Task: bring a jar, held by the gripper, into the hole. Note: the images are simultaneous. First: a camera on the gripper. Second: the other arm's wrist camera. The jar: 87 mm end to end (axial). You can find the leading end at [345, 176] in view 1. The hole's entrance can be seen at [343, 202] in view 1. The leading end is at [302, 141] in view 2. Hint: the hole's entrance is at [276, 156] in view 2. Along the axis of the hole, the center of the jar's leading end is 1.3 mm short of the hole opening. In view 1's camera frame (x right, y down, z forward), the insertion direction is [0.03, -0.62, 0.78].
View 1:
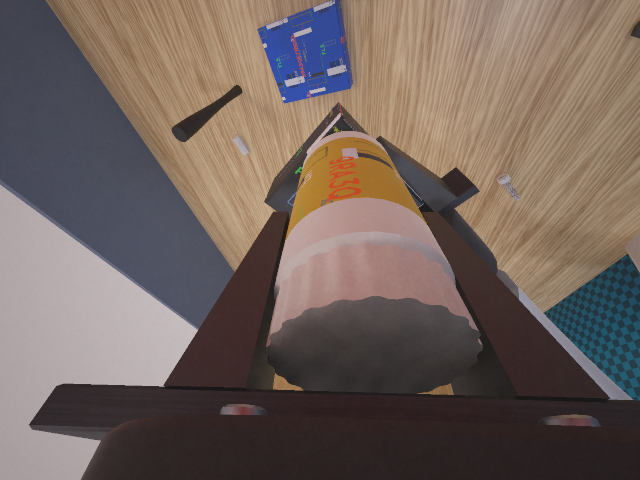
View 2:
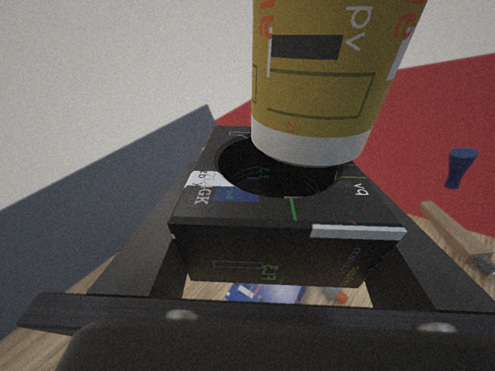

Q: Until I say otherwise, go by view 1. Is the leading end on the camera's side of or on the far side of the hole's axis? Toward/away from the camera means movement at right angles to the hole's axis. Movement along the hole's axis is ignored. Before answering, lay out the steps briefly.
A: View 1: leading end at [345, 176], hole at [343, 202]
View 2: leading end at [302, 141], hole at [276, 156]
Let g be the gap along the axis, d the offset away from view 1's camera, and s the offset to the right in view 1
s ≈ 2.7 mm
In view 1 it looks -12.2 mm out along the axis: 0.49 g + 0.87 d - 0.02 s = -12.2
In view 2 it looks 6.6 mm out along the axis: 0.87 g - 0.42 d - 0.26 s = 6.6
Solving: g = 1.3 mm, d = -14.7 mm
=> Camera's side
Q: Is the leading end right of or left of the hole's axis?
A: Right
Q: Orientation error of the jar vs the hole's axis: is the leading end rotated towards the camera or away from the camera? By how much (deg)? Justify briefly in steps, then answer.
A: If it were straight, the jar would be seen about 24° from end-on
It's seen about 24° from end-on
Its tail end leans 24 - 24 = 0°
=> 0°
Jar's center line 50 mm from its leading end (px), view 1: [354, 241]
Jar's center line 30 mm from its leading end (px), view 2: [321, 50]
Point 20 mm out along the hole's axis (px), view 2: [282, 98]
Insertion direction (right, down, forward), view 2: [0.00, 0.78, 0.63]
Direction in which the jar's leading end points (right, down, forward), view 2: [0.00, 0.78, 0.63]
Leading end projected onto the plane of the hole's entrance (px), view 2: [302, 144]
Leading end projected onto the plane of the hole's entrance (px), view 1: [345, 175]
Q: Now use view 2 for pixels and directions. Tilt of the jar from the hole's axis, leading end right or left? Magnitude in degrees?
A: 0°
